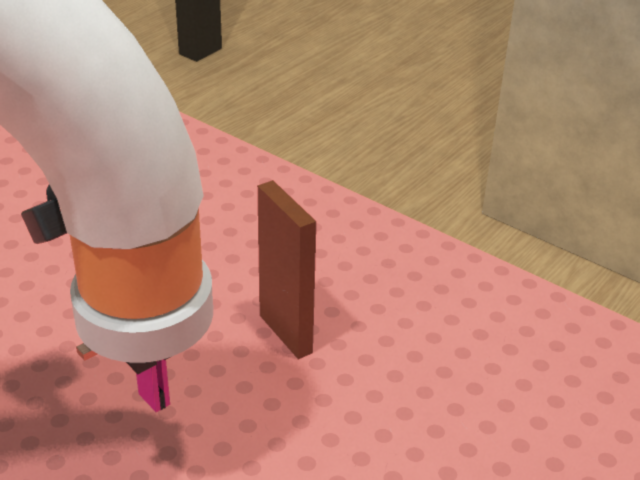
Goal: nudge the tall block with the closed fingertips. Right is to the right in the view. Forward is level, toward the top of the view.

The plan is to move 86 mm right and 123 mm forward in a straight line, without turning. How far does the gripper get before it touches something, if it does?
About 92 mm
